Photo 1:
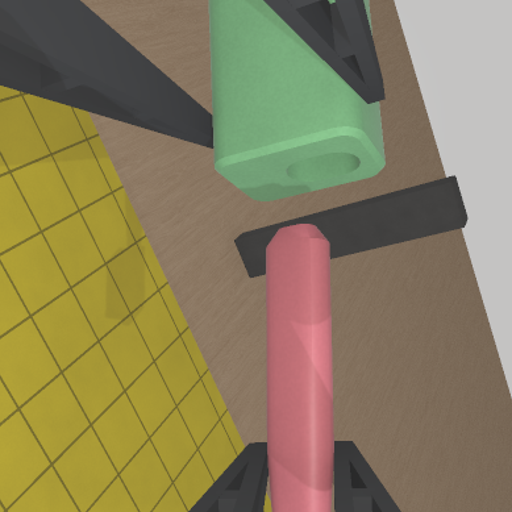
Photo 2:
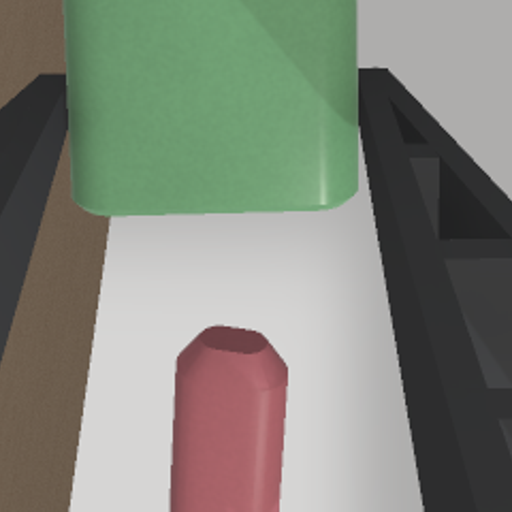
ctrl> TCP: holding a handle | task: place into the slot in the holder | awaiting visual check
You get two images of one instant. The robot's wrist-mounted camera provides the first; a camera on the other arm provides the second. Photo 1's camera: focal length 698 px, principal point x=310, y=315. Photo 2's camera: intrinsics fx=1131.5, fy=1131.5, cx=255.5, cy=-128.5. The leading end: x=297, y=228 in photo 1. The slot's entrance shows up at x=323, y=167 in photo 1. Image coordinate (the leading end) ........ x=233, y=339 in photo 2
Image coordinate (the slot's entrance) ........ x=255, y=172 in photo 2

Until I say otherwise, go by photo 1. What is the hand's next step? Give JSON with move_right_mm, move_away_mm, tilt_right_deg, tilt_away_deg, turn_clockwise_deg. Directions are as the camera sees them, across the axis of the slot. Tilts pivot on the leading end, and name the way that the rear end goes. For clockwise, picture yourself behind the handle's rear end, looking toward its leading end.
{"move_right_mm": 7.0, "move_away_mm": 8.6, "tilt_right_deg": 3, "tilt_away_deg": -4, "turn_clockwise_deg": 11}
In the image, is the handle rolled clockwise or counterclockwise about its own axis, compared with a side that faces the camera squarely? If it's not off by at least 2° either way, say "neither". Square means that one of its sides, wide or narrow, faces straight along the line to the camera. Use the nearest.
counterclockwise
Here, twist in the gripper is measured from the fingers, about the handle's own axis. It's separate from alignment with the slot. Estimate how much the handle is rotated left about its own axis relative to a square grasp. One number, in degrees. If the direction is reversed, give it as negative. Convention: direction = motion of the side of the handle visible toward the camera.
31
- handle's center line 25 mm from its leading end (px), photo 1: x=298, y=339
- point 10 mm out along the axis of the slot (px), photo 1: x=326, y=205
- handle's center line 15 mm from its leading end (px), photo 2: x=227, y=439
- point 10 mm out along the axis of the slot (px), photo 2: x=256, y=240
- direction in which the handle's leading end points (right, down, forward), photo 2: [0.05, -0.98, -0.19]
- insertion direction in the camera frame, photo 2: [-0.02, -0.99, -0.14]
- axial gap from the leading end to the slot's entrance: 19 mm
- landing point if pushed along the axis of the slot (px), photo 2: x=230, y=206
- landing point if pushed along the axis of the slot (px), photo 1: x=292, y=152
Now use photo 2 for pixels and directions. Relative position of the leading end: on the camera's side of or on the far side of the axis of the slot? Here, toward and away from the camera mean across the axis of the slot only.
camera's side
